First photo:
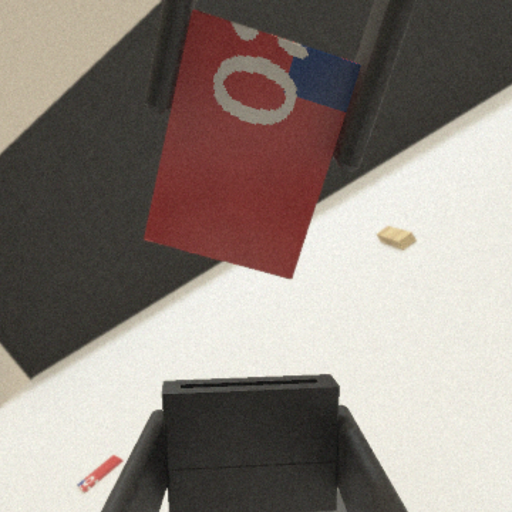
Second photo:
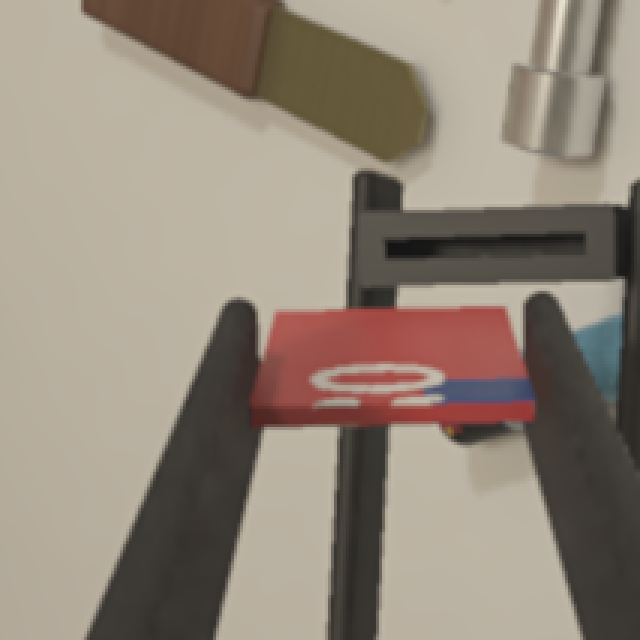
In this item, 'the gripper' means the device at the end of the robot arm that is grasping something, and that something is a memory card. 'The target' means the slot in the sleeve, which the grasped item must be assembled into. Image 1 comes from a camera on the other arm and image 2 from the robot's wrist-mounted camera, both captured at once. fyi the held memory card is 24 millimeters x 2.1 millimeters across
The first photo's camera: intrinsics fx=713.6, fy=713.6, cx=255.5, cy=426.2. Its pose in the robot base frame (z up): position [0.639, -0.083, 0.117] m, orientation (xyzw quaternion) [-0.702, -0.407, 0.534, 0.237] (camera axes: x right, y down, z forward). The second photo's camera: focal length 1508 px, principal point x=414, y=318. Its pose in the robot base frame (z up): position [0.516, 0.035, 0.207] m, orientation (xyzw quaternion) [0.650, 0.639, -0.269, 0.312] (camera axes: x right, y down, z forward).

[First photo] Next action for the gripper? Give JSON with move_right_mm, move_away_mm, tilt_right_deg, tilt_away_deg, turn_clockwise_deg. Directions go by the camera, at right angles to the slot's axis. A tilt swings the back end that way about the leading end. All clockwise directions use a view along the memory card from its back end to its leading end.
{"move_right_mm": 4.6, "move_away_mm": 7.4, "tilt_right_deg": -17, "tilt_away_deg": 11, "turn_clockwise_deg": -2}
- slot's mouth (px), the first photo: x=249, y=383
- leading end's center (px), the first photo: x=219, y=258
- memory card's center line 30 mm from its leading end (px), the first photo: x=274, y=52
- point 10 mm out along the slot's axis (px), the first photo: x=248, y=328
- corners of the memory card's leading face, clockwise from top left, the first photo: x=145, y=236, x=291, y=276, x=291, y=280, x=143, y=239
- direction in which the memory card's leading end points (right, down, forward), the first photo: [-0.28, 0.84, 0.47]
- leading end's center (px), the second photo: x=390, y=318
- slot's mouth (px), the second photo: x=483, y=246
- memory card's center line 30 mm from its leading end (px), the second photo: x=392, y=406
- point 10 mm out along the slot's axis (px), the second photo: x=463, y=247
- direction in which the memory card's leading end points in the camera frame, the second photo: [-0.02, -0.25, 0.97]
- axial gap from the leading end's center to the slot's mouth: 23 mm
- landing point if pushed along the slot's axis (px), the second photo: x=444, y=307
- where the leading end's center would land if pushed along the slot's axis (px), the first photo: x=223, y=395
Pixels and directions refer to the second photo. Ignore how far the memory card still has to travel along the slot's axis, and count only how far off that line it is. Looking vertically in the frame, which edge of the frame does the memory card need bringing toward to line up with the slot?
The top edge
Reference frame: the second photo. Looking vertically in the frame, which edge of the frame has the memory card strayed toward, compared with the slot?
The bottom edge
